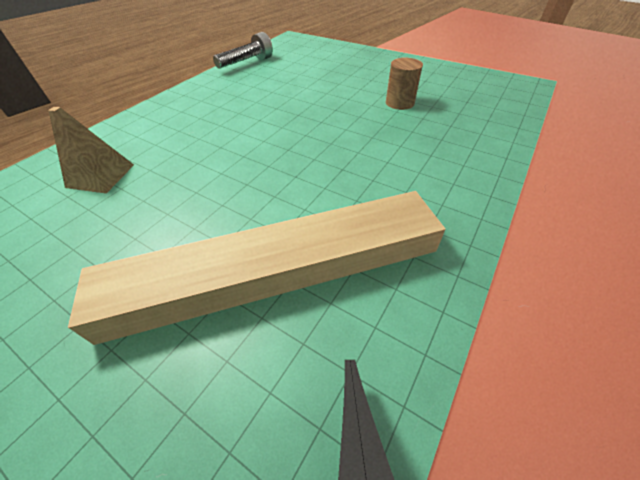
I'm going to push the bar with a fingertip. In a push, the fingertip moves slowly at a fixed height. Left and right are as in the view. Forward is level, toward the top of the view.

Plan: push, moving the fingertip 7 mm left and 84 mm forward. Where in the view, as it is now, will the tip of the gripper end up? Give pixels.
(330, 234)

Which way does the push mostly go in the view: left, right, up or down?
up

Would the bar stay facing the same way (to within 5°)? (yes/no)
no
